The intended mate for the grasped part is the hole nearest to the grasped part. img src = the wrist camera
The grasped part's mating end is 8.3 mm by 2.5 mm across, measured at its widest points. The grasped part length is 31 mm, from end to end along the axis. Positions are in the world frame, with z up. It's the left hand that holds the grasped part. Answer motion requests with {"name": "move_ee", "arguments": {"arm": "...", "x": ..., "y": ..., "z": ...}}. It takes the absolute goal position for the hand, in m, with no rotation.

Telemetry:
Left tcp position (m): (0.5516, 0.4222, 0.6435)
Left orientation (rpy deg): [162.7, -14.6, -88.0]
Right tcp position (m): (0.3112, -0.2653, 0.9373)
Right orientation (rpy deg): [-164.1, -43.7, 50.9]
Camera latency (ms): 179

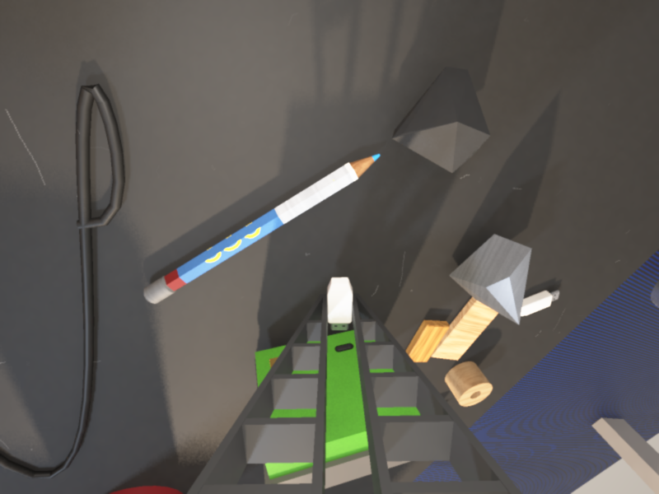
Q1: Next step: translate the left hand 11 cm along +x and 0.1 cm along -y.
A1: {"name": "move_ee", "arguments": {"arm": "left", "x": 0.6616, "y": 0.4212, "z": 0.6435}}
